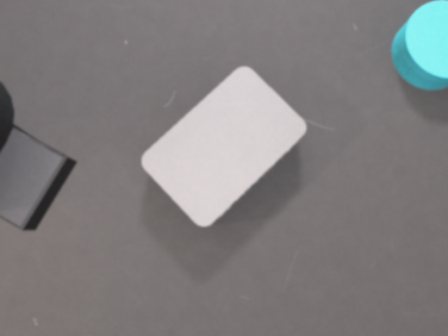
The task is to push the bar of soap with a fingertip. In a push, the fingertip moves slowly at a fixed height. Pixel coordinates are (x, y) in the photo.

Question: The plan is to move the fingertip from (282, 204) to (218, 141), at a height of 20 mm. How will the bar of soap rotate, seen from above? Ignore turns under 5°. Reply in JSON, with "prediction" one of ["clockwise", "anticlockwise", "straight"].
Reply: {"prediction": "straight"}
